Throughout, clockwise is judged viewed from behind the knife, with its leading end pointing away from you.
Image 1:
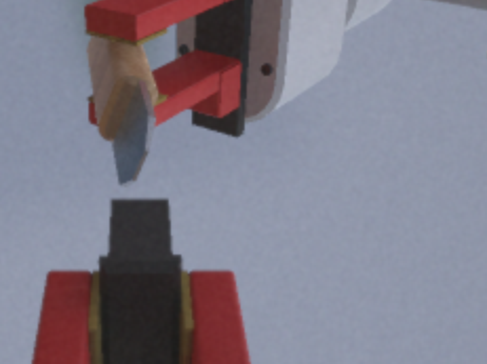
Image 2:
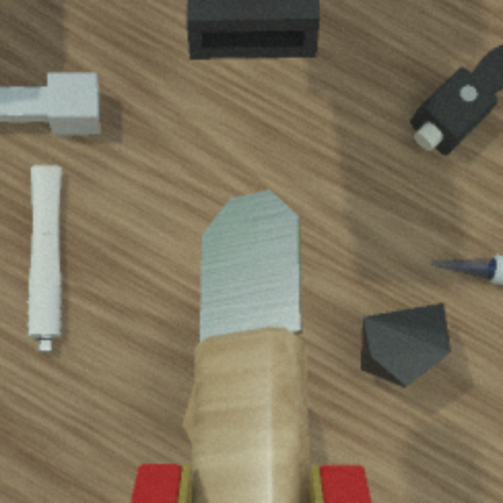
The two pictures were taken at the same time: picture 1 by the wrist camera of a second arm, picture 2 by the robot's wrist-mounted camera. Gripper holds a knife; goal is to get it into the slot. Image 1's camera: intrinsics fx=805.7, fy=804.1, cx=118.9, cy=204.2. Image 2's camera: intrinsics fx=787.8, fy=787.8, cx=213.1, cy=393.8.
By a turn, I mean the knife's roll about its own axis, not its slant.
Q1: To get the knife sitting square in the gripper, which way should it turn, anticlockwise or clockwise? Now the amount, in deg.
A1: 21.9 degrees clockwise
